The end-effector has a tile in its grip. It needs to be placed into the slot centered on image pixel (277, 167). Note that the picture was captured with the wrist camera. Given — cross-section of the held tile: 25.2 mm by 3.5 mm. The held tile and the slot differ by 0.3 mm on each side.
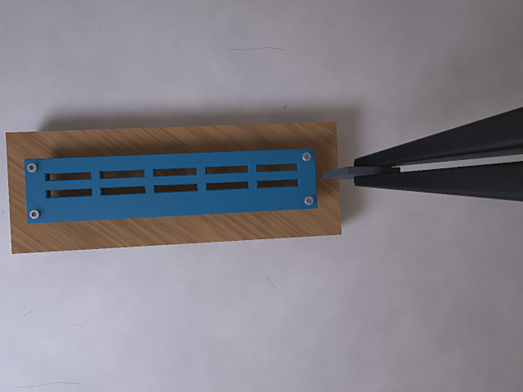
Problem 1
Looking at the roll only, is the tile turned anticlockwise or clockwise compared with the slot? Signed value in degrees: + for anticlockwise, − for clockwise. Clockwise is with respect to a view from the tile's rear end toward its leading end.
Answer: -3
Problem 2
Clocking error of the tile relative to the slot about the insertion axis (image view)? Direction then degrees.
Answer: CW 3 deg
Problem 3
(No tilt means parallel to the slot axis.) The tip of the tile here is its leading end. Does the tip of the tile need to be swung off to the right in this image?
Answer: Yes.
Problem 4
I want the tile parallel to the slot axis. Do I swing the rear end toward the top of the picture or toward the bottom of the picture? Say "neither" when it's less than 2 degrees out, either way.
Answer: neither
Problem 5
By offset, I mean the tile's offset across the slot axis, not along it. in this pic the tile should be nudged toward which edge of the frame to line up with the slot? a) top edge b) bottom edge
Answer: a
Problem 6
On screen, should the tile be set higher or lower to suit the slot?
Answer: higher
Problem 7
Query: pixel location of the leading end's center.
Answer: [344, 175]
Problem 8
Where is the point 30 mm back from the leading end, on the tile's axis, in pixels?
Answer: [368, 171]
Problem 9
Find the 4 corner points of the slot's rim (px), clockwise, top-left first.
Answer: [257, 164], [297, 162], [297, 169], [257, 171]
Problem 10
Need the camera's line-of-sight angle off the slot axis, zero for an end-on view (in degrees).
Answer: 9 degrees
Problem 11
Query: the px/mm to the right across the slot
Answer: 1.6
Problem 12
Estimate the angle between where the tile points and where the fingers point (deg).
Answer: 20 degrees
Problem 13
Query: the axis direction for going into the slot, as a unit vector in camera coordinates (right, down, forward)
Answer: [-0.07, 0.00, 1.00]
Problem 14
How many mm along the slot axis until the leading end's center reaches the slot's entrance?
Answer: Unclear from nearly end-on: roughly 6 to 27 mm. A side view would help.
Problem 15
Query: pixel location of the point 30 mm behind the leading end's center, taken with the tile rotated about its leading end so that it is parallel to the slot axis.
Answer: [365, 171]
